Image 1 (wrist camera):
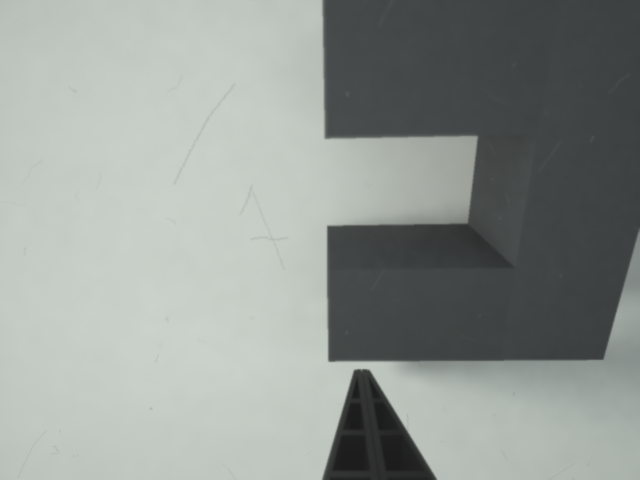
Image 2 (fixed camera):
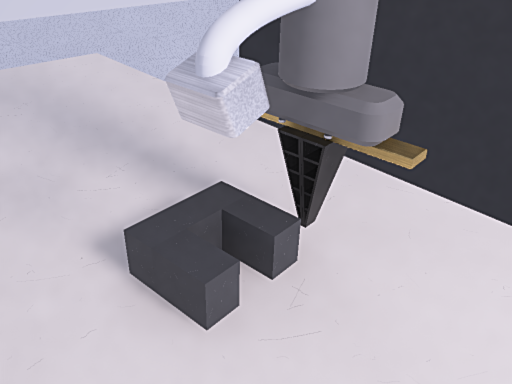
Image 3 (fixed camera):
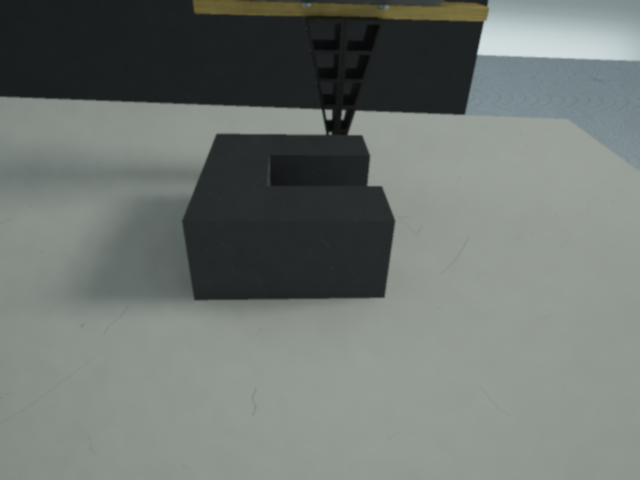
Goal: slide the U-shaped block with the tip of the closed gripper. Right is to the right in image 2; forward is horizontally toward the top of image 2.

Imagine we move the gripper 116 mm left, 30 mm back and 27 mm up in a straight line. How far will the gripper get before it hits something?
About 21 mm
